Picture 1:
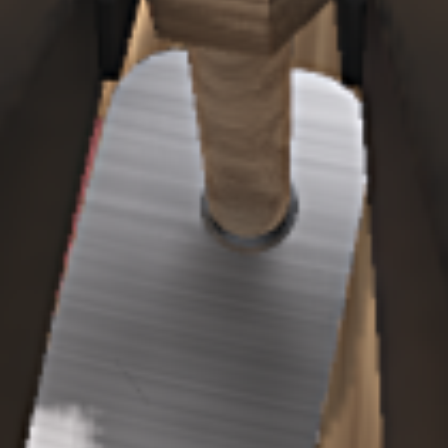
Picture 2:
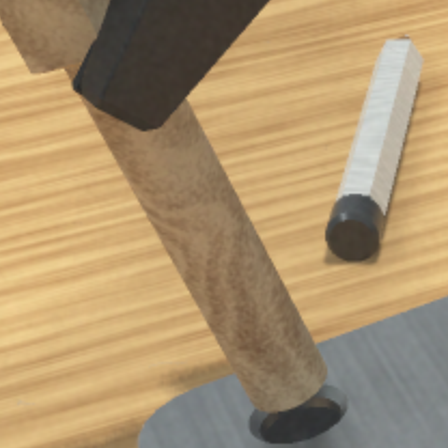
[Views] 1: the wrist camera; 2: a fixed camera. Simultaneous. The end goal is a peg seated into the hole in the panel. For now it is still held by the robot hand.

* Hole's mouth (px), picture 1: x=249, y=206
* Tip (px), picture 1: x=248, y=198
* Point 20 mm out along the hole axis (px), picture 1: x=247, y=175
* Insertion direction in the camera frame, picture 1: [0.05, 0.42, 0.90]
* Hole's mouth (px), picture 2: x=298, y=413
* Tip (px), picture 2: x=288, y=383
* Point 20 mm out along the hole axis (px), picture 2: x=260, y=294
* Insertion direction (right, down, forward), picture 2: [0.20, 0.74, 0.64]
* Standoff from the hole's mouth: 5.2 mm
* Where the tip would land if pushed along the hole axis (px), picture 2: x=298, y=413
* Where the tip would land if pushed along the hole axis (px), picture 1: x=249, y=206
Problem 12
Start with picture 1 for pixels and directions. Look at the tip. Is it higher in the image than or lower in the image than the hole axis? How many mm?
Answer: 0.0 mm
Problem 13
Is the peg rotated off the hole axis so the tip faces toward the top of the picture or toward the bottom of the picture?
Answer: Down
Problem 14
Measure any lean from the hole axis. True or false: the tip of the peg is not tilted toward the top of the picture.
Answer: True
